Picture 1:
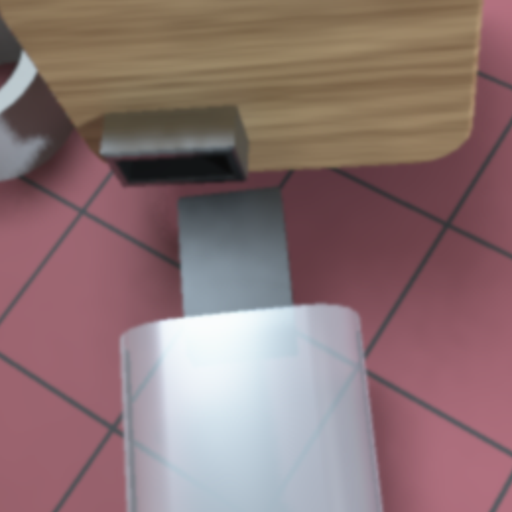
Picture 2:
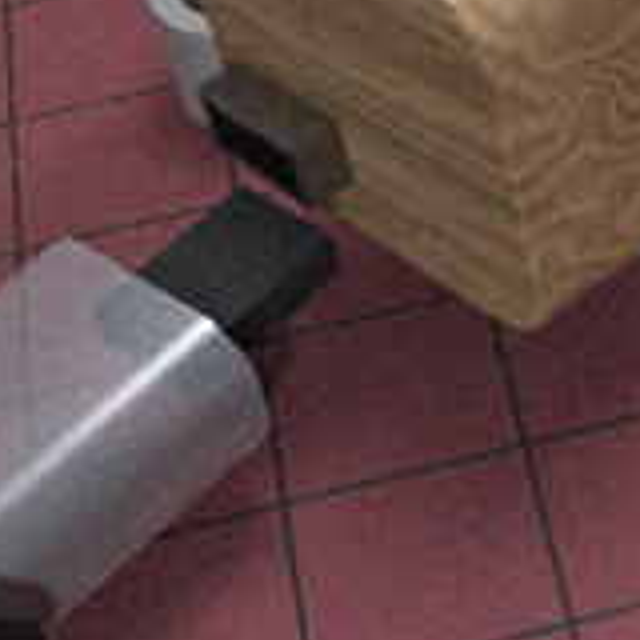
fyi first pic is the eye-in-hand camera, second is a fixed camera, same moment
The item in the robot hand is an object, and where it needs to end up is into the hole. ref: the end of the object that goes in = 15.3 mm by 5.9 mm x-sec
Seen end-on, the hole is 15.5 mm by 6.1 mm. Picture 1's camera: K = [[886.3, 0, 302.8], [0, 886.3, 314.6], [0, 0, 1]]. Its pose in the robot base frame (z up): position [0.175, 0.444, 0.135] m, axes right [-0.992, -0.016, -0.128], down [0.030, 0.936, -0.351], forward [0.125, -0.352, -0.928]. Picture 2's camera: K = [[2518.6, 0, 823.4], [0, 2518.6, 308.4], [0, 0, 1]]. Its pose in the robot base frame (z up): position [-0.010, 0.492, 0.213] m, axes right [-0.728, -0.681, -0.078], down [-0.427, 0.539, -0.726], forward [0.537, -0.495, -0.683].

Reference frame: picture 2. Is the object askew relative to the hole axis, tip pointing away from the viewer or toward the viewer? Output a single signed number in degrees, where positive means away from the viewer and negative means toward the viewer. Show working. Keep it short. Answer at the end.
If it were straight, the object would be seen about 69° from end-on
It's seen about 66° from end-on
Its back end leans 69 - 66 = 3° toward the viewer, so its tip points away from the viewer
Answer: 3
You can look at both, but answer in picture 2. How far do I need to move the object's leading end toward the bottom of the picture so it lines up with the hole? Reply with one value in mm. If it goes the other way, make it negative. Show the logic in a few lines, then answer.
Tip at (293, 226), hole at (251, 149)
Gap along the axis ≈ 1.1 mm
Pushed straight in, it lands at (300, 221)
Its miss has a component of 86.4 px toward the bottom of the picture
Scale that way ≈ 8.5 px/mm
Offset = 86.4 / 8.5 = 10.2 mm
Answer: -10.2
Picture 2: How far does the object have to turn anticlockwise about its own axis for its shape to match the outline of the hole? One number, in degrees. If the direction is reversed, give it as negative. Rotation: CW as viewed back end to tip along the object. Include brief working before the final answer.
Across its tip, its midline runs from (250, 201) to (336, 250)
Matched to the hole, that would run from (251, 205) to (335, 247)
So it's rolled about 4° clockwise
Answer: 4
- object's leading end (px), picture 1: (231, 199)
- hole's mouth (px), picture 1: (175, 169)
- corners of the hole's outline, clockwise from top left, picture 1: (116, 161), (224, 155), (233, 177), (129, 182)
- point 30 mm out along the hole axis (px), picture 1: (160, 370)
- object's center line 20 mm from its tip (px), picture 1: (241, 326)
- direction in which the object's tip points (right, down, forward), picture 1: [-0.10, -0.94, 0.32]
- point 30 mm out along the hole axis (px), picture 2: (41, 284)
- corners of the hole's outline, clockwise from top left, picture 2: (206, 104), (286, 155), (297, 195), (219, 144)
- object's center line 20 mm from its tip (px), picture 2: (171, 329)
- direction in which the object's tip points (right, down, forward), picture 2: [0.59, -0.61, 0.52]
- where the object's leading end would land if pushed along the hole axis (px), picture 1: (231, 193)
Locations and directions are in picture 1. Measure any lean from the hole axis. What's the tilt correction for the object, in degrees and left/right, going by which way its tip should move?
7° right
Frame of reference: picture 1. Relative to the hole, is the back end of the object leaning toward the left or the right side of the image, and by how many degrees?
Toward the right side, 7 degrees
